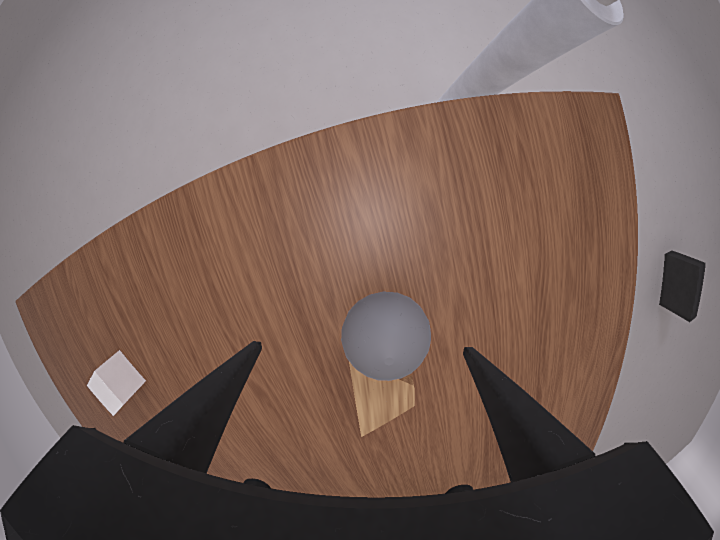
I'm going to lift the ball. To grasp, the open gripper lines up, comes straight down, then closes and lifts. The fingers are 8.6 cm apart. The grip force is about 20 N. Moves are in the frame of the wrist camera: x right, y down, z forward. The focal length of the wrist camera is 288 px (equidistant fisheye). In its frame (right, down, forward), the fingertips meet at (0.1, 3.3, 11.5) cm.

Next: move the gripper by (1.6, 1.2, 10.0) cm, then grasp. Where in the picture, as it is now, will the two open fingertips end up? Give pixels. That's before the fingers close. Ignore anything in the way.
(325, 328) and (437, 330)

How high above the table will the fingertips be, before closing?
4.2 cm

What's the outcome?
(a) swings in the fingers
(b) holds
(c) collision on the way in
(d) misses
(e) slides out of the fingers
b

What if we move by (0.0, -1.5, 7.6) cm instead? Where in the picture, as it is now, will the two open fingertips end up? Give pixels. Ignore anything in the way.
(297, 295) and (425, 298)

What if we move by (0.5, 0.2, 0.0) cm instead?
(272, 351) and (473, 355)

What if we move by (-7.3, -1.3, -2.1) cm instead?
(106, 312) and (273, 332)

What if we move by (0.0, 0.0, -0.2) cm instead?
(260, 346) and (465, 352)

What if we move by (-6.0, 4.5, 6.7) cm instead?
(219, 377) and (335, 389)

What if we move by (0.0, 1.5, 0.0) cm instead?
(264, 378) and (460, 384)

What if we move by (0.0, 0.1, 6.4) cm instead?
(294, 322) and (428, 325)

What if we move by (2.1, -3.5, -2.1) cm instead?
(297, 262) and (536, 268)
